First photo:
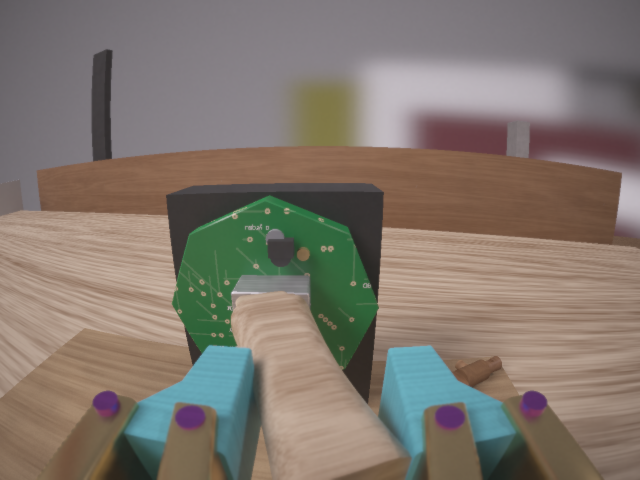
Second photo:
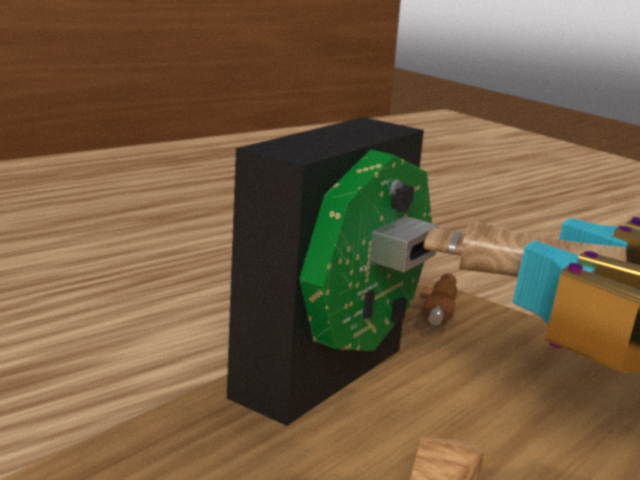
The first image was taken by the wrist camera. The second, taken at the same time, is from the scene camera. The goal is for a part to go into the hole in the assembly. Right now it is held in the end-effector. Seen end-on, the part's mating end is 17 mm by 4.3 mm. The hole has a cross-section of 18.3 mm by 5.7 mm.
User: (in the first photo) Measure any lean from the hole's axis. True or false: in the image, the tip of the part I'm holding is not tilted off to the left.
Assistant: False

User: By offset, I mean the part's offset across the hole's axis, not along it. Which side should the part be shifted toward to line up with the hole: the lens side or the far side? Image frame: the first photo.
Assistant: the far side

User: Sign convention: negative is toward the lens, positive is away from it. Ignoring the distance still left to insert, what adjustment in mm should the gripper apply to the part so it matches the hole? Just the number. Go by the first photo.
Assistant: 5

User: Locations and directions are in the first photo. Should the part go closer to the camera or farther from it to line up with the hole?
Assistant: Farther

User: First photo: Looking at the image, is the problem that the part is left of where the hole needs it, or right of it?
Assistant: It's left of it.

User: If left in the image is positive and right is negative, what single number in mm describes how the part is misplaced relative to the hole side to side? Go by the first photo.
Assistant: +4 mm

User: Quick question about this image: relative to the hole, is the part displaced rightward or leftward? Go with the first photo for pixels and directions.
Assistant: It's displaced leftward.
